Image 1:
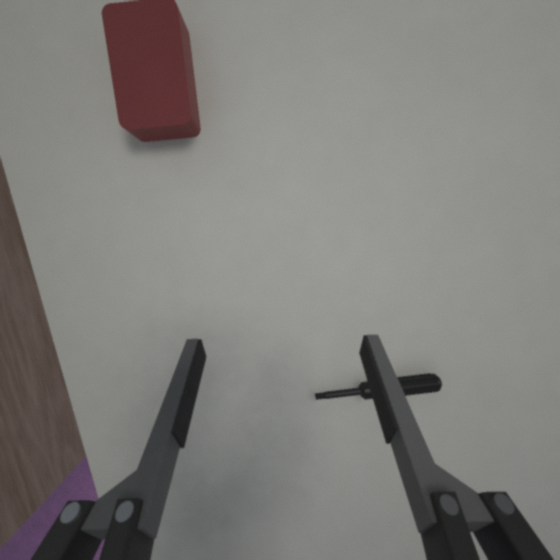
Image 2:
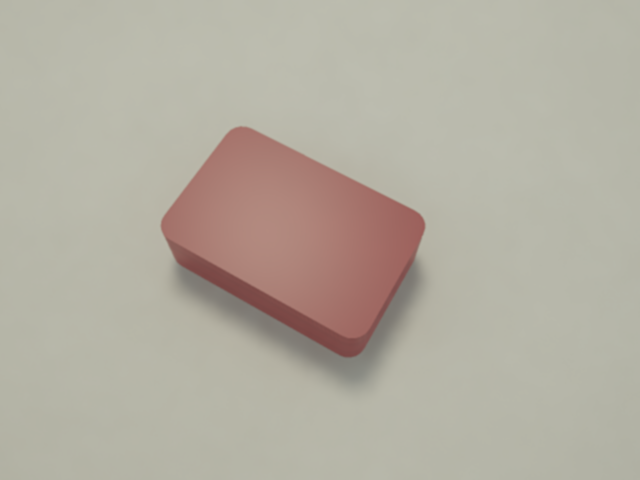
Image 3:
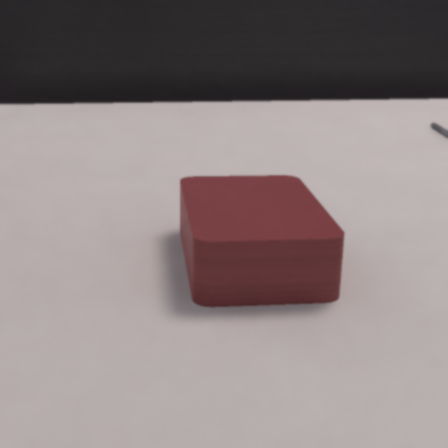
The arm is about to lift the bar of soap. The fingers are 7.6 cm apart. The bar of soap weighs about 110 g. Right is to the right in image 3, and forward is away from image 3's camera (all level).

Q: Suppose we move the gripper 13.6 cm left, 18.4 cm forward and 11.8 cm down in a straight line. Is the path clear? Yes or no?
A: No
